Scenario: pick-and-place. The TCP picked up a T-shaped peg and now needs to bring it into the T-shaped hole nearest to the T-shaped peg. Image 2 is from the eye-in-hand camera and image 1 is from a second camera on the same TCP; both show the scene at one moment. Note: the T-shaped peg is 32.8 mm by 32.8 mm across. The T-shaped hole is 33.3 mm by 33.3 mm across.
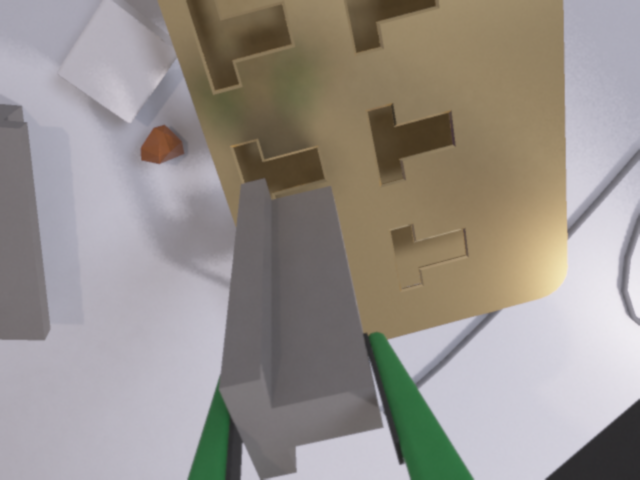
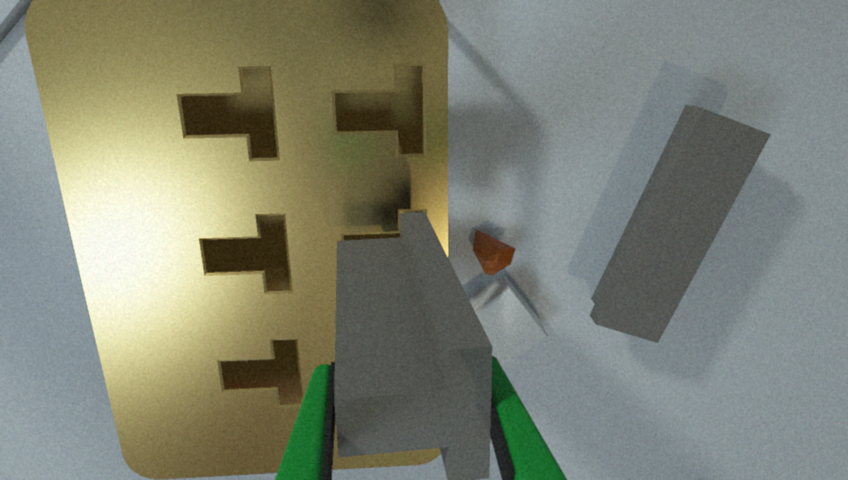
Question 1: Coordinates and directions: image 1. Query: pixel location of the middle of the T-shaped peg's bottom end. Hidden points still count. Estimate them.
[293, 211]
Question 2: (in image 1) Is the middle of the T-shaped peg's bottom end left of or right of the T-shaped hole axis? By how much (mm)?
Right, 1 mm
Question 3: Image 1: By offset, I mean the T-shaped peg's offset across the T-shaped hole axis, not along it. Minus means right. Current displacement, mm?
-1 mm
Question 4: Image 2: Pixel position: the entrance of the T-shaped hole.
[384, 250]
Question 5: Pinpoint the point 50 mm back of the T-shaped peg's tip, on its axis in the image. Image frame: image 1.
[299, 286]
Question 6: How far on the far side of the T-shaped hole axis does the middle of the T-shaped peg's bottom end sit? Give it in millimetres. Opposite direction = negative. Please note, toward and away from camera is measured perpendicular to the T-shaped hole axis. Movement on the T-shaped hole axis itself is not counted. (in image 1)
7
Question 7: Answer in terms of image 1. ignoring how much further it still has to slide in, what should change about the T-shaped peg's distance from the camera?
make it closer
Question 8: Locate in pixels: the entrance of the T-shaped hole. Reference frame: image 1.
[283, 174]
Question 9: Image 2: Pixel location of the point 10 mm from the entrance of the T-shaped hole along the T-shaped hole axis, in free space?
[384, 260]
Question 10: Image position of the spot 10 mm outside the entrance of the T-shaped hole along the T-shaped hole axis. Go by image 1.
[284, 183]
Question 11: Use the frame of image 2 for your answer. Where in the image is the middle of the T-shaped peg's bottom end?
[382, 256]
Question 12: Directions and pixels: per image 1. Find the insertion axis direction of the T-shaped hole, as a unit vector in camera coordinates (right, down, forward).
[-0.13, -0.46, 0.88]
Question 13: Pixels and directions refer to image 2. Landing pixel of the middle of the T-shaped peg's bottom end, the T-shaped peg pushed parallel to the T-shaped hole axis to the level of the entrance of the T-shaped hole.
[382, 235]
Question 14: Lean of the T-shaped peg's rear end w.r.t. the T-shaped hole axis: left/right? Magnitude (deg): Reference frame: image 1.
Left, 4°
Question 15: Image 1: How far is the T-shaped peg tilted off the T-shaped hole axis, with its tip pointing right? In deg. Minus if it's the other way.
4
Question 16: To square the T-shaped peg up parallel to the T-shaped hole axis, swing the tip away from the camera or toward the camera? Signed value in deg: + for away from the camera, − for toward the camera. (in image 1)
3
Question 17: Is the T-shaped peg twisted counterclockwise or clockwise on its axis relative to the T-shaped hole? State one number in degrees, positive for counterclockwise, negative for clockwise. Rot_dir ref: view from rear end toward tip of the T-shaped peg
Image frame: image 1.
0
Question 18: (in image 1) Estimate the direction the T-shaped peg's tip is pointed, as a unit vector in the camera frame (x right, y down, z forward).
[-0.07, -0.51, 0.86]
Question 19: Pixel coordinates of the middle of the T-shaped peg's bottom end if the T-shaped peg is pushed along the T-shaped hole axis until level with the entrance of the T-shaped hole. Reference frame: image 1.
[289, 188]
